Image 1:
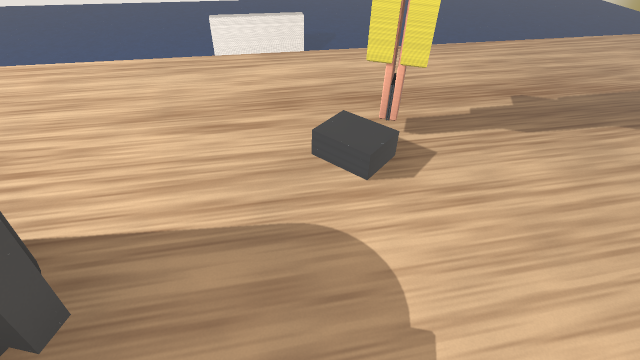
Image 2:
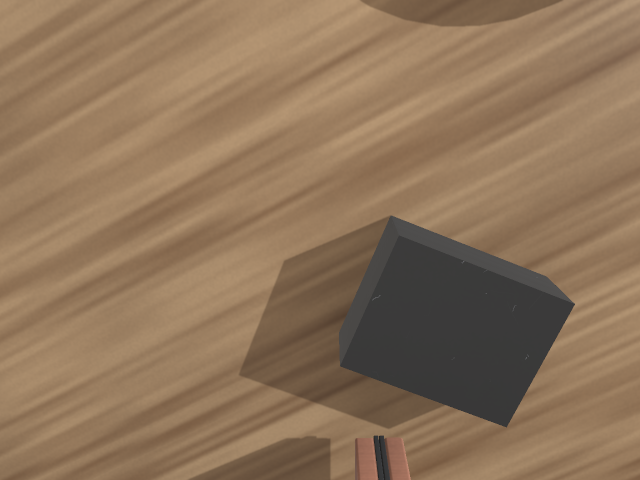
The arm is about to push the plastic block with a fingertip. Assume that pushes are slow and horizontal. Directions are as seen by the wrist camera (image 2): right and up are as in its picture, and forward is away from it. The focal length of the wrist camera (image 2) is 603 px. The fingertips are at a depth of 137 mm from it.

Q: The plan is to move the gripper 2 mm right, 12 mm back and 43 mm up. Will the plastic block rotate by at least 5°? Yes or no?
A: Yes

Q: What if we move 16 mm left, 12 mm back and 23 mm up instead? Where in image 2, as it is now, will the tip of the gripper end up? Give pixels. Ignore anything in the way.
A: (307, 382)

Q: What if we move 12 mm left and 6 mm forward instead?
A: (323, 461)
